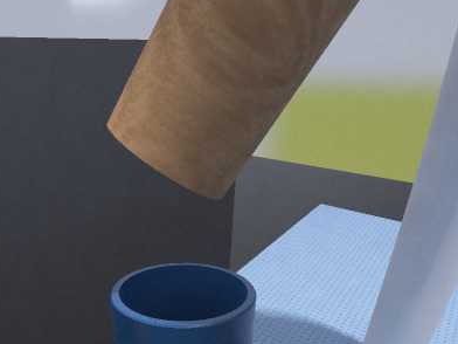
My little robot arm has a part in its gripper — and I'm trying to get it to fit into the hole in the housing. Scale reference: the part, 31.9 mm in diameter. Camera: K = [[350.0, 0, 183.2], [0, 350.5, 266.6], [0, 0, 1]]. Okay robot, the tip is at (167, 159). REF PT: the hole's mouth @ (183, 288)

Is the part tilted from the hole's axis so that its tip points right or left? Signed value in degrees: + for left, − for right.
32
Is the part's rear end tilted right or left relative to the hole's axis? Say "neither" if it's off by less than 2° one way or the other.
Right
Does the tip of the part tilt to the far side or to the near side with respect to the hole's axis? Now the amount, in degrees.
7° to the far side
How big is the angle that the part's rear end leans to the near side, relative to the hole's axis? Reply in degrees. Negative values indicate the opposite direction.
7
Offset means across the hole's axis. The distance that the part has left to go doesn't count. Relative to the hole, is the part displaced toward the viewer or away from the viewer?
Away from the viewer
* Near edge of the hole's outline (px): (185, 321)
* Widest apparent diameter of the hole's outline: 129 px
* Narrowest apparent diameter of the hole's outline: 56 px
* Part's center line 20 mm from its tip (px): (215, 80)
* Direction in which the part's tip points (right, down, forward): [-0.53, 0.75, 0.39]
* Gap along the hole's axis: 32.1 mm
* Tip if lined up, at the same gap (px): (182, 161)
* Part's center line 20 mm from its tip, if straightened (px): (166, 64)
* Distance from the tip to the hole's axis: 5.4 mm
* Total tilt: 33°
